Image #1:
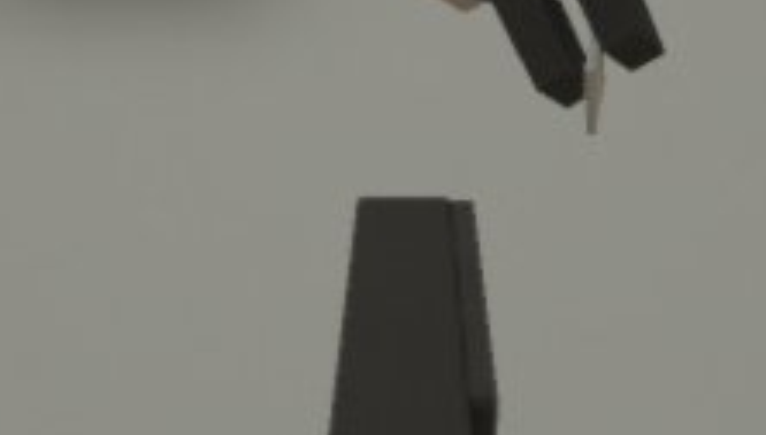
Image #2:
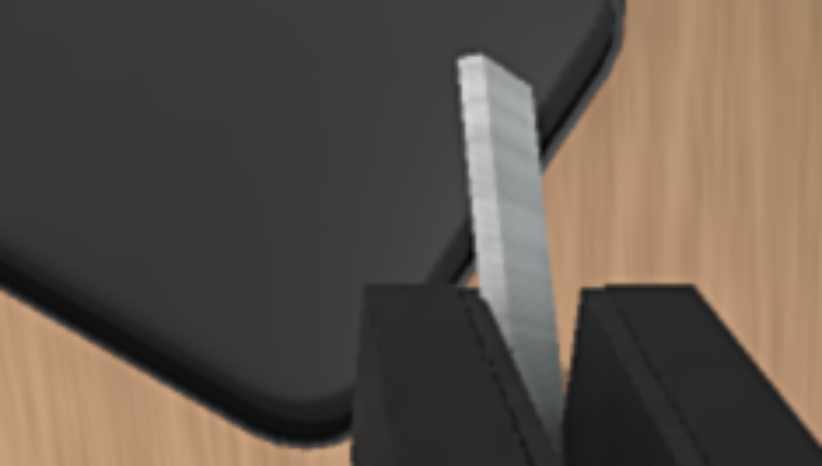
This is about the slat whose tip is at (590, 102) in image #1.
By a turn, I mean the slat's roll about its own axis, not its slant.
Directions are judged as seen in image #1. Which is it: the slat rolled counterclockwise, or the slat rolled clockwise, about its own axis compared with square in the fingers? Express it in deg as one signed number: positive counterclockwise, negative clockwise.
-31.1
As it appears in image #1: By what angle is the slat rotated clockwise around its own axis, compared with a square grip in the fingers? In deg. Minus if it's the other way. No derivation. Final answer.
31.1
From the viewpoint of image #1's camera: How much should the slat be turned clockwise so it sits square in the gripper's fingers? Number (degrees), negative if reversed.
-31.1
